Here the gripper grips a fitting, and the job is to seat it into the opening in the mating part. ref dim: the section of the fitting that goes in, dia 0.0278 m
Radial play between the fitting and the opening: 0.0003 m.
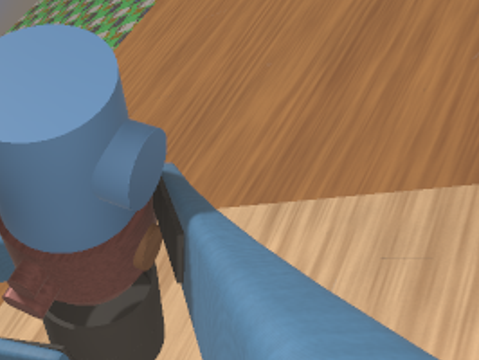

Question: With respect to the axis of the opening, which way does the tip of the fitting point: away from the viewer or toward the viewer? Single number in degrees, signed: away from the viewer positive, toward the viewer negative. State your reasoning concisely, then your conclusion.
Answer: If it were straight, the fitting would be seen about 40° from end-on
It's seen about 32° from end-on
Its rear end leans 40 - 32 = 8° toward the viewer, so its tip points away from the viewer
Answer: +8
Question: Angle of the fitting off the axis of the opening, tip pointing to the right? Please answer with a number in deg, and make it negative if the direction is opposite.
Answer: +2
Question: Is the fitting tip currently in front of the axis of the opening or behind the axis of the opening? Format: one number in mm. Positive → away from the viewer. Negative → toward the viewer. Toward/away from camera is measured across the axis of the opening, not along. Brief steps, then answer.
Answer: Tip at [91, 260], opening at [94, 277]
Gap along the axis ≈ 3.5 mm
Pushed straight in, it lands at [93, 269]
Its miss has a component of 7.7 px away from the viewer
Scale that way ≈ 3.19 px/mm
Offset = 7.7 / 3.19 = 2.4 mm
Answer: +2.4
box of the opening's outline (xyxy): [38, 233, 152, 326]
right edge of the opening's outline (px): [150, 263]
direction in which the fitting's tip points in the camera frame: [0.17, 0.63, 0.76]
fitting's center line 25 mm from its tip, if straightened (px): [74, 188]
